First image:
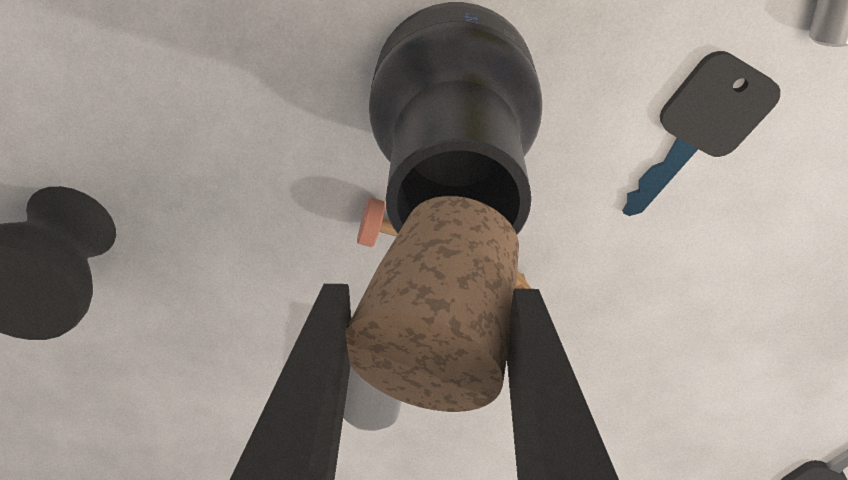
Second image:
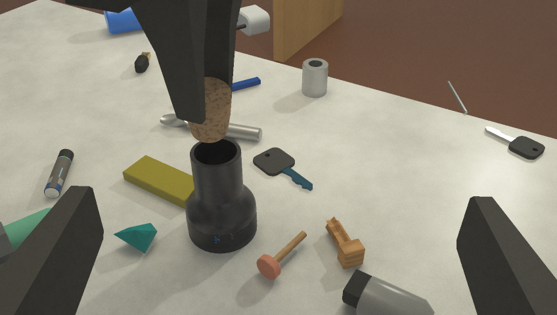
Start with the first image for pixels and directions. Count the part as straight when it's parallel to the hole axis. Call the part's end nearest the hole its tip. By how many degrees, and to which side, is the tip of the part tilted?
15° to the right
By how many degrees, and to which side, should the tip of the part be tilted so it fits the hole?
15° to the left
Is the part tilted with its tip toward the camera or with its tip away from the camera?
It's tilted 10° with its tip toward the camera.
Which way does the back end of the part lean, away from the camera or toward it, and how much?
Away from the camera, 10 degrees.
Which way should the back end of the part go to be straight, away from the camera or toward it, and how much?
Toward the camera, 10 degrees.
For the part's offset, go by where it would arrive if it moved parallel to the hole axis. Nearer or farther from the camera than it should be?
nearer
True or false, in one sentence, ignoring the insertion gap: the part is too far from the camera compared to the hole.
False, it is not too far from the camera.
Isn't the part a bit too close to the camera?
Yes
